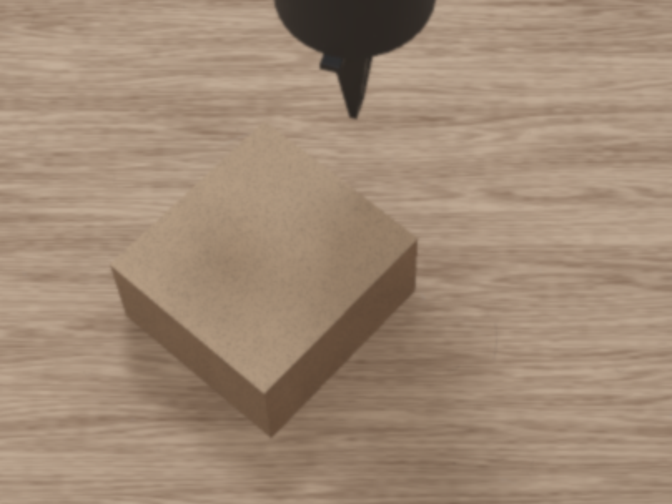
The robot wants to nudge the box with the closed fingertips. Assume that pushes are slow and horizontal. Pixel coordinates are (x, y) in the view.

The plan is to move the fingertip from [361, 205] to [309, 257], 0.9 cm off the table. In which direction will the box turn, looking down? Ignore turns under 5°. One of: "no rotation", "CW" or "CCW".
no rotation
